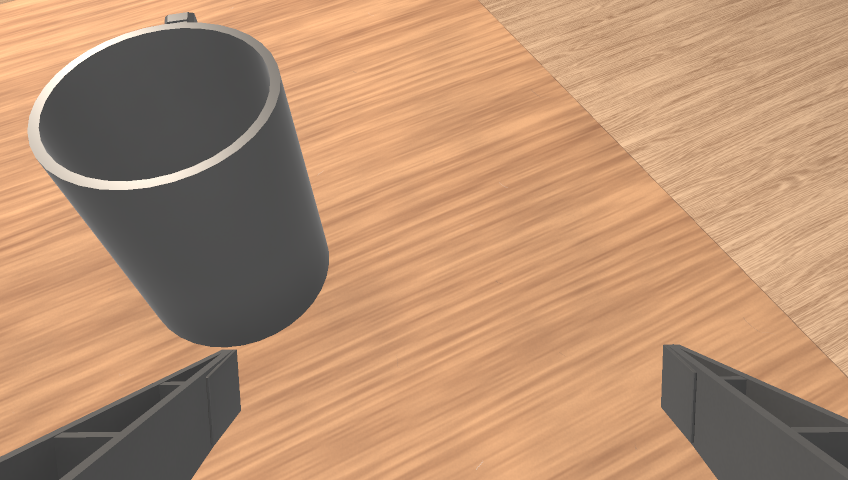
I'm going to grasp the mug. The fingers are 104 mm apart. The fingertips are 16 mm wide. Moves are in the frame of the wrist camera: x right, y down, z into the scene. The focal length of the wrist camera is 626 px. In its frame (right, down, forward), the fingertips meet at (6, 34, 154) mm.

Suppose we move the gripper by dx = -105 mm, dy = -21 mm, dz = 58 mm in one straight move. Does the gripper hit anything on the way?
No
